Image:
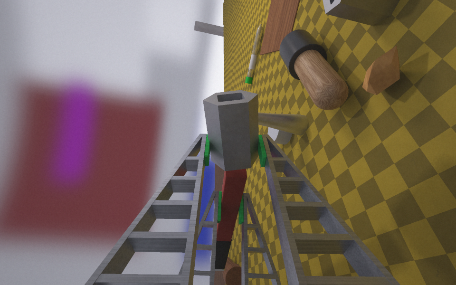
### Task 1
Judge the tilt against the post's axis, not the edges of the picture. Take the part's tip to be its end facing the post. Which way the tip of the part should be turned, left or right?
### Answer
It should be turned to the left.
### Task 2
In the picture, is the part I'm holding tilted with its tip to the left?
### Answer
No
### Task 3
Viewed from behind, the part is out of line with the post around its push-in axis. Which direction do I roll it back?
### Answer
Clockwise
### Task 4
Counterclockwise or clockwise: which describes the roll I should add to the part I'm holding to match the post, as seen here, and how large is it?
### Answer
Clockwise, 4°.
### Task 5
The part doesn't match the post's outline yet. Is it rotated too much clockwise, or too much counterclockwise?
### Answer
It's rotated too much counterclockwise.
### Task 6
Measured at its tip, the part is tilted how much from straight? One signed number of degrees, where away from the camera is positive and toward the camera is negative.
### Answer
-9°
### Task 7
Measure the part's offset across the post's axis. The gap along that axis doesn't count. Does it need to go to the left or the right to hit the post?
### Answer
right
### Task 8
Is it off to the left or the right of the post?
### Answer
left
